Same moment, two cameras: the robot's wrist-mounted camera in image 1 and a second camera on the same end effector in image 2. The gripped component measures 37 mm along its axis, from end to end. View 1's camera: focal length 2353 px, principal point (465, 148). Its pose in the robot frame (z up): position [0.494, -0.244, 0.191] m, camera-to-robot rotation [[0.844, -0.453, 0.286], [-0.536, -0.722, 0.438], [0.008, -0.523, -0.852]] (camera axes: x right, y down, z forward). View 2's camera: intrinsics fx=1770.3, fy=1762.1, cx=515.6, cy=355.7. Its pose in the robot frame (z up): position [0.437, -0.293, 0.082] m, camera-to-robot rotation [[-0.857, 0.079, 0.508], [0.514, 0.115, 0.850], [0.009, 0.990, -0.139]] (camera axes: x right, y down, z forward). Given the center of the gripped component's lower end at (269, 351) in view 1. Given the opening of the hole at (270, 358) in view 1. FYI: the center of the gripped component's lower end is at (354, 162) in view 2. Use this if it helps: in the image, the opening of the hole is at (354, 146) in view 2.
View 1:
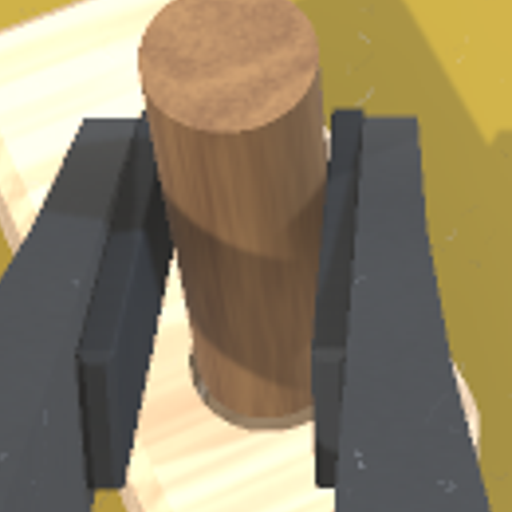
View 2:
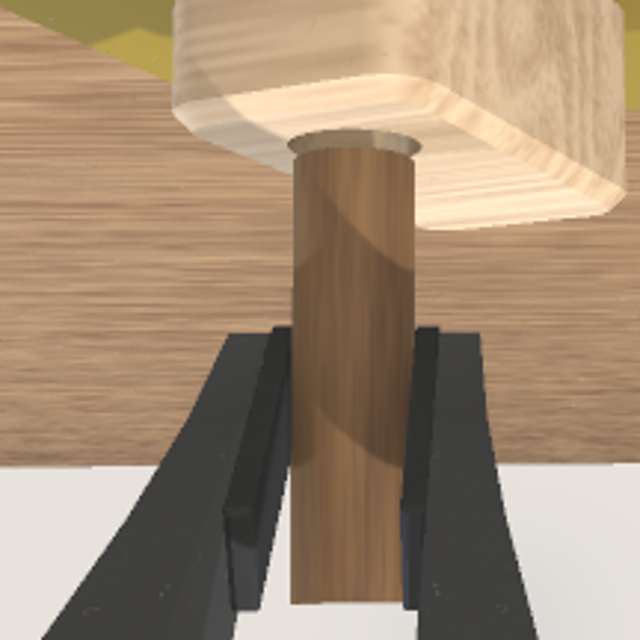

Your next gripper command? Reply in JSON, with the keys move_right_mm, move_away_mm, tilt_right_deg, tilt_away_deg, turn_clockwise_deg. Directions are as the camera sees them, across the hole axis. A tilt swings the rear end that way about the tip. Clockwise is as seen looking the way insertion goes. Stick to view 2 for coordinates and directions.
{"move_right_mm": 0.0, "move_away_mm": 0.2, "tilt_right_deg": 0, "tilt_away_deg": 0, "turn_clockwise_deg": 0}
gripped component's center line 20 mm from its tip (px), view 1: (249, 206)
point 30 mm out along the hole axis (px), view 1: (238, 129)
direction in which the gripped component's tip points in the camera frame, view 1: [-0.01, 0.52, 0.85]
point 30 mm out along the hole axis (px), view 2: (353, 503)
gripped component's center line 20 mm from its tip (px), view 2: (353, 398)
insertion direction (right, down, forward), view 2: [-0.01, -0.99, 0.14]
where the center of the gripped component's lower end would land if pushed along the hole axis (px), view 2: (354, 145)
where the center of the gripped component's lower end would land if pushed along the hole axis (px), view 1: (270, 361)
